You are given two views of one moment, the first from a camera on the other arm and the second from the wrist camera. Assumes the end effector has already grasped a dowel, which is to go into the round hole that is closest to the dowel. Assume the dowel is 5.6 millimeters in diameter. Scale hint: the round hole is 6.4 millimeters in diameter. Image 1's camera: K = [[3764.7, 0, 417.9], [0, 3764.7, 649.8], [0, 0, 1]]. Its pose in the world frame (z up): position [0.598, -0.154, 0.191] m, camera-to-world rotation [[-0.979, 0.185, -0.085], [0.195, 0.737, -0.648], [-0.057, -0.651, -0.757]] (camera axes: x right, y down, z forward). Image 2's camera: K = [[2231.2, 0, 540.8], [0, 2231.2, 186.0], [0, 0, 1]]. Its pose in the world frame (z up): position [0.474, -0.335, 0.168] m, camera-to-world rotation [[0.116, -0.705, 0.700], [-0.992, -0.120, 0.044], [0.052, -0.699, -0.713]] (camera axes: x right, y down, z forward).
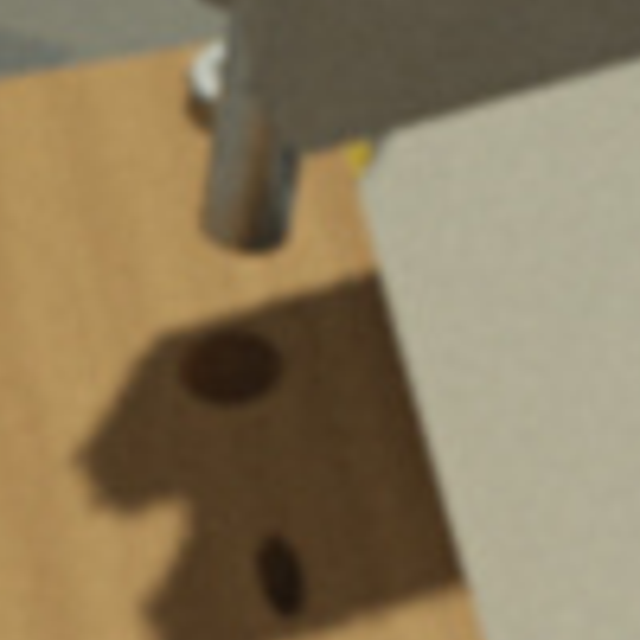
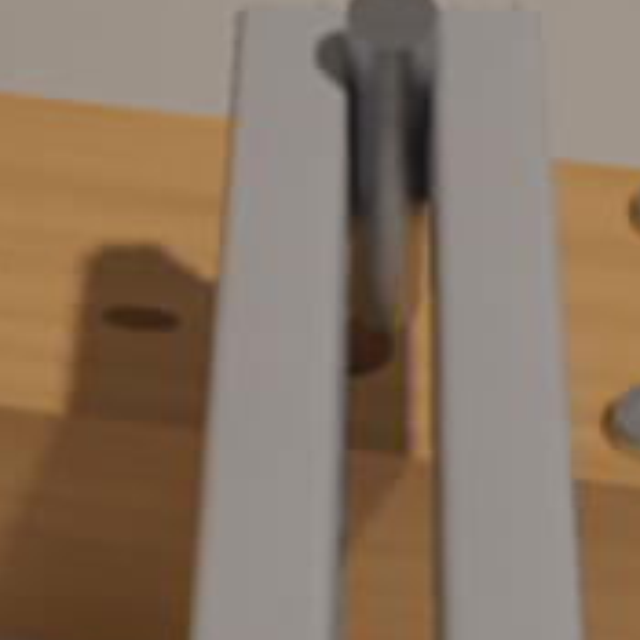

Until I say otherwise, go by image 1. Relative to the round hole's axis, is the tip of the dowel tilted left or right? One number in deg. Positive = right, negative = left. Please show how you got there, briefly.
Tip at [244, 226]
10 mm back along its center line: [268, 87]
If it were straight, that would be at [228, 95]
The difference has a component of 40.8 px right
At about 17.69 px/mm, that's 40.8 / 17.69 = 2.3 mm
Its upper end leans asin(2.3 / 10) = 13° that way, so its tip points left
Answer: -13

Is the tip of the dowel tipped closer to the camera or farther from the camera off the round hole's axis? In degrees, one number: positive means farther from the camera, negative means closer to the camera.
-4

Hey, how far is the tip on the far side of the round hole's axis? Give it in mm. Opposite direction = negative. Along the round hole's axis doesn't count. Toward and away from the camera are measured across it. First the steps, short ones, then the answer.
Image 1: tip at [244, 226], round hole at [231, 367]
Image 2: tip at [385, 297], round hole at [354, 345]
Let g be the gap along the axis, d the offset away from image 1's camera, and s the offset to the right in image 1
s ≈ 1.8 mm
In image 1 it looks 8.1 mm out along the axis: 0.71 g + 0.7 d = 8.1
In image 2 it looks 2.3 mm across the axis (right is positive): 0.97 d - 0.26 s = 2.3
Solving: g = 8.6 mm, d = 2.9 mm
Answer: 2.9
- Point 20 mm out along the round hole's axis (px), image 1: [197, 113]
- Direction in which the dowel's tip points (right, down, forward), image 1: [-0.17, 0.71, 0.68]
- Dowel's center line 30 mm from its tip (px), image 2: [390, 79]
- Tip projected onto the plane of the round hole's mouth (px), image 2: [384, 369]
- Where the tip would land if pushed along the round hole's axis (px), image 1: [257, 330]

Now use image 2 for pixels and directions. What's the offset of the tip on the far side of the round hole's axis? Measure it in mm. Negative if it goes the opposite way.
-2.5
